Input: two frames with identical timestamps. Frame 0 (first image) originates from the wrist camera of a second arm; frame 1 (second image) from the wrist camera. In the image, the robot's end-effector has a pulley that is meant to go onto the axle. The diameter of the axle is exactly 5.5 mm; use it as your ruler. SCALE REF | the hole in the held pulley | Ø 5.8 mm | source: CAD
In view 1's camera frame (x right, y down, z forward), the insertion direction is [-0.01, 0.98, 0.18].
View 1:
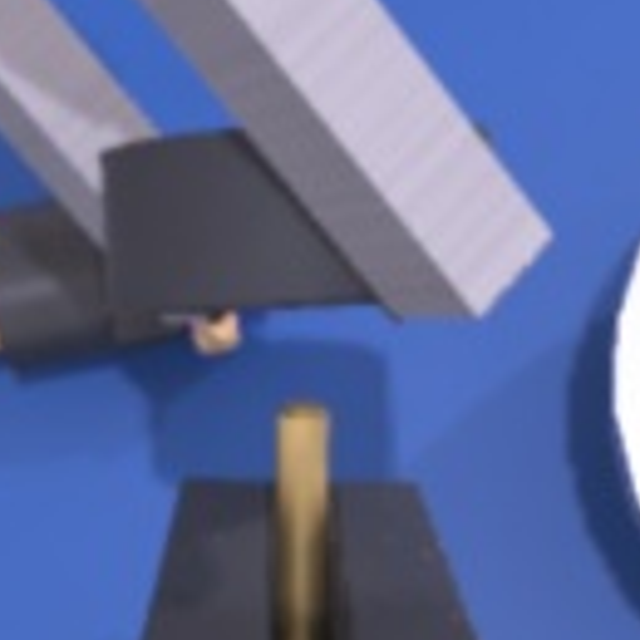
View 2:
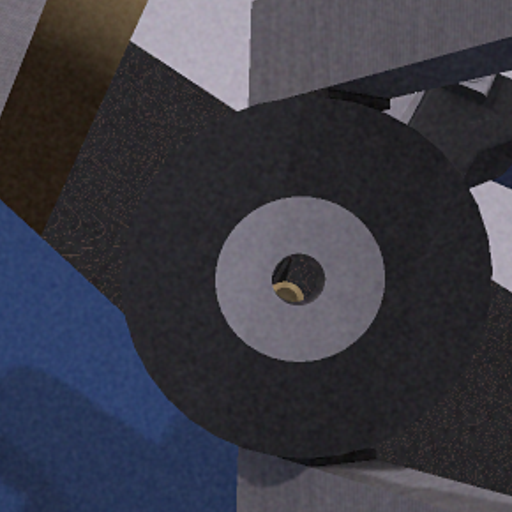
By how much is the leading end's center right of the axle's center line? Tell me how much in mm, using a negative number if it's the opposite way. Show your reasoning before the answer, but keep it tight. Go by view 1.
Leading end at (302, 306), axle at (303, 404)
Gap along the axis ≈ 10.7 mm
Pushed straight on, it lands at (300, 407)
Its miss has a component of 2.7 px left
Scale that way ≈ 9.44 px/mm
Offset = 2.7 / 9.44 = 0.3 mm
So: -0.3
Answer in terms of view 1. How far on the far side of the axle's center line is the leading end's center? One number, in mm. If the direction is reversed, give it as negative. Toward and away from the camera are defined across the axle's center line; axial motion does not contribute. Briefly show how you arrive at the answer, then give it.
Leading end at (302, 306), axle at (303, 404)
Gap along the axis ≈ 10.7 mm
Pushed straight on, it lands at (300, 407)
Its miss has a component of 3.1 px towards the camera
Scale that way ≈ 2.07 px/mm
Offset = 3.1 / 2.07 = 1.5 mm
So: -1.5
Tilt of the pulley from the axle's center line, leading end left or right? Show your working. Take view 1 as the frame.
Leading end at (302, 306)
10 mm back along its center line: (297, 210)
If it were straight, that would be at (304, 211)
The difference has a component of 7.3 px left
At about 9.66 px/mm, that's 7.3 / 9.66 = 0.8 mm
Its rear end leans asin(0.8 / 10) = 5° that way, so its leading end points right
So: Right
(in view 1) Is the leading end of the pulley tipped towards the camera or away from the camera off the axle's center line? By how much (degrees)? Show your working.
If it were straight, the pulley would be seen about 81° from end-on
It's seen about 90° from end-on
Its rear end leans 90 - 81 = 9° away from the camera, so its leading end points towards the camera
So: Towards, 9 degrees
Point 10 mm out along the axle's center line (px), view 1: (305, 311)
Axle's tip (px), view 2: (284, 299)
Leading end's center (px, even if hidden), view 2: (294, 279)
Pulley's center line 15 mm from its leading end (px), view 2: (297, 279)
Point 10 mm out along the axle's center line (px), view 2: (286, 289)
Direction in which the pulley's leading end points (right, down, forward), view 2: [0.20, -0.05, 0.98]
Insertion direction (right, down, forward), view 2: [0.20, 0.11, 0.97]
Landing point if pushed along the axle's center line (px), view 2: (291, 291)
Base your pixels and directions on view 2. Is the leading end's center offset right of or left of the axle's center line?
Right
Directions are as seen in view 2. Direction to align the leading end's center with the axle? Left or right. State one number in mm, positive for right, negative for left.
-1.0
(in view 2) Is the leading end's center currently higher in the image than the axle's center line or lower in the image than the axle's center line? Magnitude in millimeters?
Higher, 1.1 mm
